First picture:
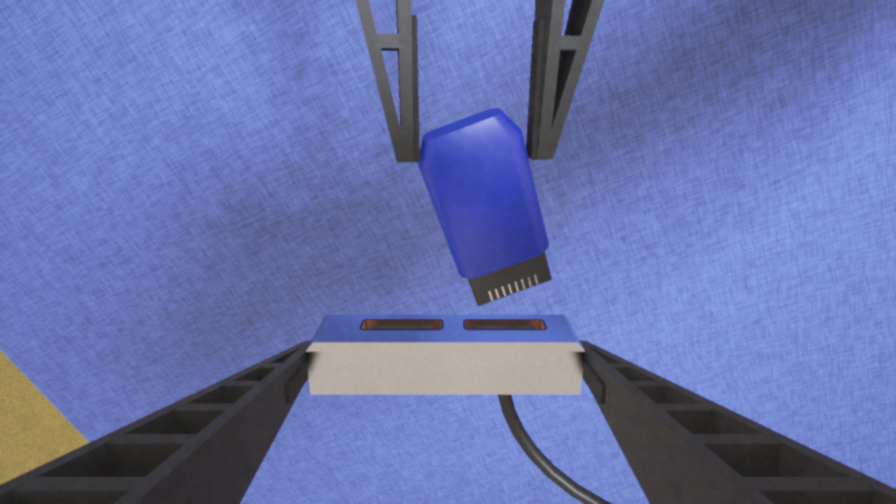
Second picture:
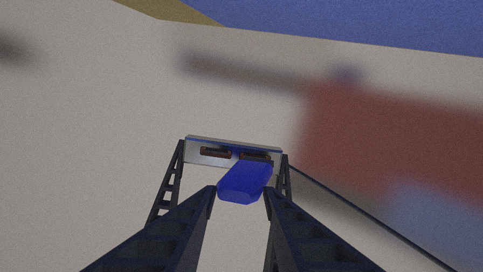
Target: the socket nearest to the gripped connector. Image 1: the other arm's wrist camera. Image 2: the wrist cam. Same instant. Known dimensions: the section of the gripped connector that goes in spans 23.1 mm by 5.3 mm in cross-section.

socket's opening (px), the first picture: (504, 324)
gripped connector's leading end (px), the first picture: (512, 288)
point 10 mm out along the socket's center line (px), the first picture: (505, 294)
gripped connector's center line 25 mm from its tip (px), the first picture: (490, 216)
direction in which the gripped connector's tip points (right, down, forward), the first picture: [0.31, 0.82, 0.49]
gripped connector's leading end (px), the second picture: (258, 161)
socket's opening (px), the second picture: (255, 158)
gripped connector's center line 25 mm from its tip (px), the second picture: (248, 176)
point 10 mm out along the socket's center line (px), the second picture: (255, 161)
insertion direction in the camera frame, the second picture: [0.00, -0.14, 0.99]
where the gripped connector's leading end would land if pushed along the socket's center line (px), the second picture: (257, 158)
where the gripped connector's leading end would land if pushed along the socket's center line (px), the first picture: (511, 323)
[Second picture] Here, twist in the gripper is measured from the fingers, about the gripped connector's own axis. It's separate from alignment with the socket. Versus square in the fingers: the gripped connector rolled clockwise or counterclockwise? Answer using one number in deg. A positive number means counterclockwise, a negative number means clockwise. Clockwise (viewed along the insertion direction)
2
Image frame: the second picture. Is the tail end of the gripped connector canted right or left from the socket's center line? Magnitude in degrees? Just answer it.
19° left
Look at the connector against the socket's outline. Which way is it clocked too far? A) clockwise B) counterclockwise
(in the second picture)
B
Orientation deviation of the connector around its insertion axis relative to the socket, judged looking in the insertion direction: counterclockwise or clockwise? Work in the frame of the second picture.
counterclockwise
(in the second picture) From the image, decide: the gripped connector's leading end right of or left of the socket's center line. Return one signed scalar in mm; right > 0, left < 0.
2.1
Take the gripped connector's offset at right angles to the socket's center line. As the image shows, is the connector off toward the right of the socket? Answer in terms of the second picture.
Yes
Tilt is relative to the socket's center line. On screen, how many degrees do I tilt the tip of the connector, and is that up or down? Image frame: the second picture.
9°, down
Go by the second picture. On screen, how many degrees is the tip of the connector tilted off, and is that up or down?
9°, up
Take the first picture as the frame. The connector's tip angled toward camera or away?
away
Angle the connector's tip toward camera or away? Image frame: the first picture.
toward
